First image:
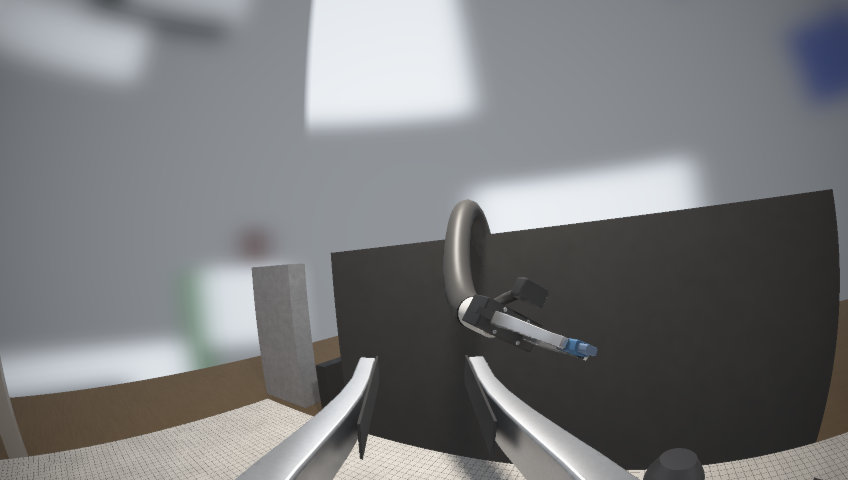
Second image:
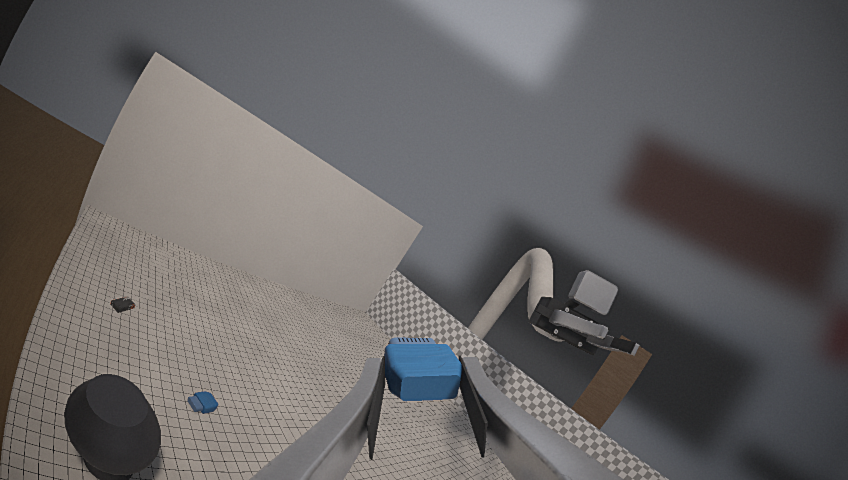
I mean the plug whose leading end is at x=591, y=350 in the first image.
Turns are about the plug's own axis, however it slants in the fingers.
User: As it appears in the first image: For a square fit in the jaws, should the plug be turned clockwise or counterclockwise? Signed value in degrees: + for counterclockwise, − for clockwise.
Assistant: -5.8

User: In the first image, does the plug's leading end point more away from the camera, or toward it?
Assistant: toward

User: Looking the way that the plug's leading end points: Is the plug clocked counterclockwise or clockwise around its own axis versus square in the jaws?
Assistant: clockwise

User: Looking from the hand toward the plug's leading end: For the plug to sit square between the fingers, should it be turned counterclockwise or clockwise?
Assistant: counterclockwise

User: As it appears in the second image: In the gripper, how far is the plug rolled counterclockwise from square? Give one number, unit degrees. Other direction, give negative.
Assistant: -5.8
